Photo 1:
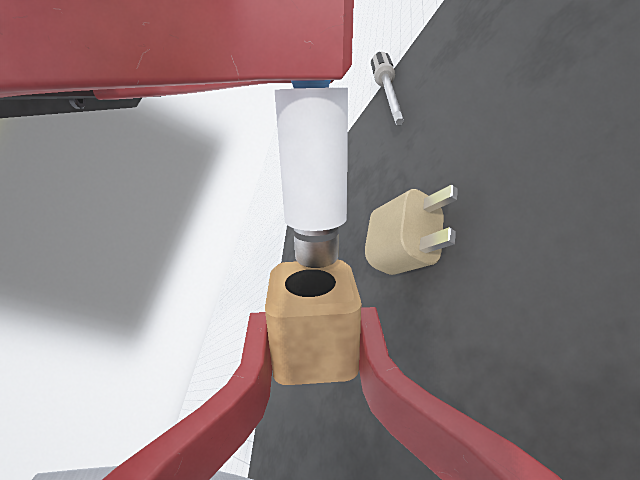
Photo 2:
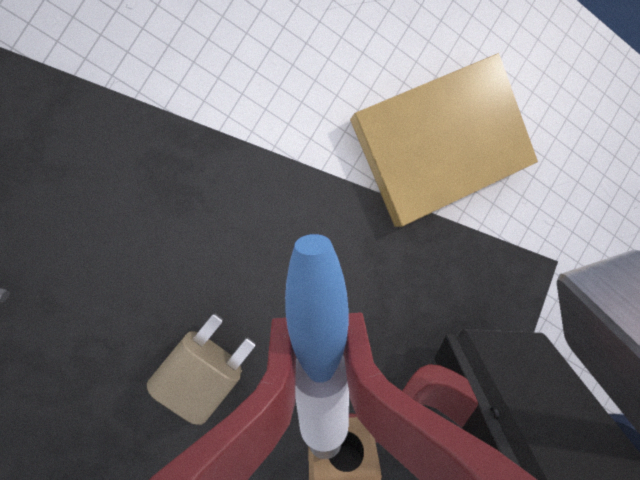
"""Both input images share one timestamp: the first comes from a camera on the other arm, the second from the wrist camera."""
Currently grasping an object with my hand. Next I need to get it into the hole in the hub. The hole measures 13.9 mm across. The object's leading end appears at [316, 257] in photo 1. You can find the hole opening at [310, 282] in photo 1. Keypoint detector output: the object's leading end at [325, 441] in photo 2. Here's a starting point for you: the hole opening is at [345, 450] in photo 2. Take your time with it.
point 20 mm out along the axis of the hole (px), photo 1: [307, 212]
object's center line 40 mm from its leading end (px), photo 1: [311, 107]
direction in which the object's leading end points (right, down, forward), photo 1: [0.02, 0.91, 0.42]
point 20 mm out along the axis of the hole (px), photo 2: [345, 423]
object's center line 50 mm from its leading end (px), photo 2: [319, 357]
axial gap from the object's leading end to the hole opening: 3.5 mm
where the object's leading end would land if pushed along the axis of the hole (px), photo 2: [325, 445]
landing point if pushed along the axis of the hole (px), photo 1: [317, 268]
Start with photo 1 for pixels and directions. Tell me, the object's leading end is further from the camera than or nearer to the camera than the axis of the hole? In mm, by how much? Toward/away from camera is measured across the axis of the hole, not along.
further, 7.4 mm
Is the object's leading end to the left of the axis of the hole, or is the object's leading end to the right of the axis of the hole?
right
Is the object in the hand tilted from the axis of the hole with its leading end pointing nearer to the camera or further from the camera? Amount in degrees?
0.0°
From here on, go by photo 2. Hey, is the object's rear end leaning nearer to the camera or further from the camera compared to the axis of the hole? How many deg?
0.0°
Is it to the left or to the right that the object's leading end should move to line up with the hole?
right
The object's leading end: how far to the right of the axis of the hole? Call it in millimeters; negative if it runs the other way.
-7.5
